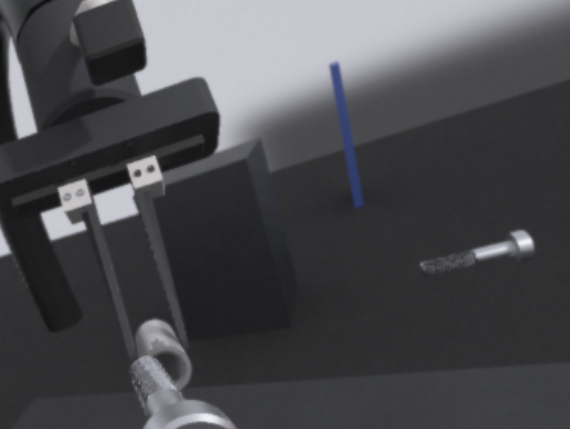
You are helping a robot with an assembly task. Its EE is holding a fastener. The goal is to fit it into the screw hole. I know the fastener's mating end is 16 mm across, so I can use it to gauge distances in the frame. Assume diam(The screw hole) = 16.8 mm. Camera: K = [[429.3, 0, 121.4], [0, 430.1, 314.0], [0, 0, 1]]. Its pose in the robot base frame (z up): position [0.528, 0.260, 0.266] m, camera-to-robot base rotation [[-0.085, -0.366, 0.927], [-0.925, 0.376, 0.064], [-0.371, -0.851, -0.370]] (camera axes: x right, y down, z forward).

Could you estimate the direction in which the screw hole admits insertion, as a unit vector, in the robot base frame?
[0.98, 0.00, -0.21]

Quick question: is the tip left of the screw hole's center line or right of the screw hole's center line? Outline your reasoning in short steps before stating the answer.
Tip at (146, 371), screw hole at (166, 370)
Gap along the axis ≈ 3.6 mm
Pushed straight in, it lands at (145, 369)
Its miss has a component of 19.4 px left
Scale that way ≈ 2.03 px/mm
Offset = 19.4 / 2.03 = 9.6 mm
Final answer: Left

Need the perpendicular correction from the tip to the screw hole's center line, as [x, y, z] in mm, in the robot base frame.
[-0.9, -9.1, -4.3]

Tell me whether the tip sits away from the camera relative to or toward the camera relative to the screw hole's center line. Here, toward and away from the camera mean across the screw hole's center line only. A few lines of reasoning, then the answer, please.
Tip at (146, 371), screw hole at (166, 370)
Gap along the axis ≈ 3.6 mm
Pushed straight in, it lands at (145, 369)
Its miss has a component of 6.4 px toward the camera
Scale that way ≈ 1.95 px/mm
Offset = 6.4 / 1.95 = 3.3 mm
Final answer: Toward

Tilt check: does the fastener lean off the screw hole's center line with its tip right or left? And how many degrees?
Left, 6°

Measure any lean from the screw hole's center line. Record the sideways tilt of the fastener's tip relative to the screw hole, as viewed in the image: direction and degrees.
Left, 6°

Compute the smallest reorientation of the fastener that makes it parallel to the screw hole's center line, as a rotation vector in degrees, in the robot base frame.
[-1, 1, -5]

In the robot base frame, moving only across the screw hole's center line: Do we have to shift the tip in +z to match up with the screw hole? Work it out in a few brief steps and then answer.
Move right ≈ 9.6 mm, along [-0.03, -0.99, -0.12]
Move away from the camera ≈ 3.3 mm, along [-0.21, 0.12, -0.97]
z: 9.6 × -0.12 + 3.3 × -0.97 = -4.4 mm
Final answer: No
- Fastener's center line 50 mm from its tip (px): (167, 411)
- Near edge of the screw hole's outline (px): (161, 354)
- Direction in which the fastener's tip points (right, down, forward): [-0.10, -0.16, 0.98]
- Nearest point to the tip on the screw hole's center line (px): (166, 372)
